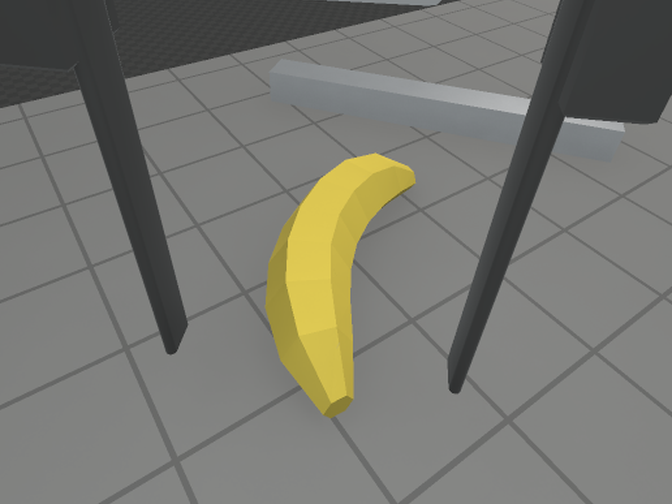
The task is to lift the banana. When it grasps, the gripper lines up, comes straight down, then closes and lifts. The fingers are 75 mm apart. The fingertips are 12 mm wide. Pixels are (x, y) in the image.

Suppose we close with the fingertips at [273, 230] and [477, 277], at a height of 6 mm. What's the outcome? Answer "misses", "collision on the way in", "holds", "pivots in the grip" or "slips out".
holds
